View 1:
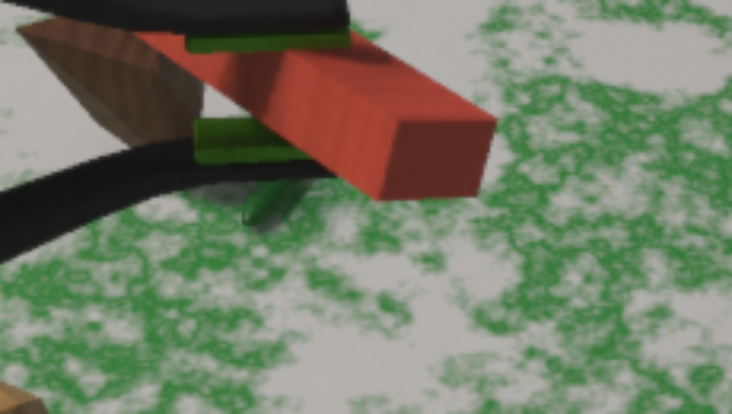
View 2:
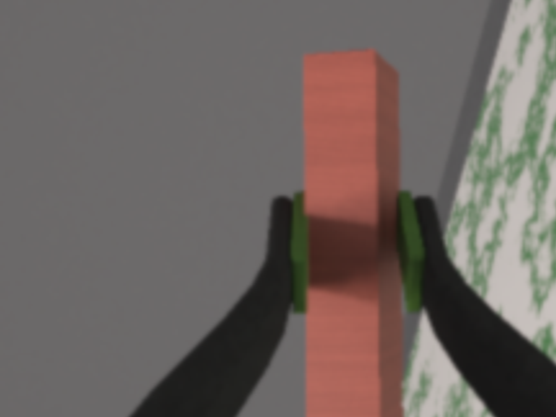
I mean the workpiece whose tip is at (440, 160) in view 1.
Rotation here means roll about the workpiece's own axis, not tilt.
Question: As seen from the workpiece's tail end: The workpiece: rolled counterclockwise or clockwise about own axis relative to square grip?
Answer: Counterclockwise

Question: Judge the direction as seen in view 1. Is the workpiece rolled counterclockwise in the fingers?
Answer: No

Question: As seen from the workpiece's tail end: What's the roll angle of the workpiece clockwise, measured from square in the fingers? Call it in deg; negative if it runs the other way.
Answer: -17.0

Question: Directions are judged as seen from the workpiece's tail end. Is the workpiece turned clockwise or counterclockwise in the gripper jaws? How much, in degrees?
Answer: 17.0 degrees counterclockwise
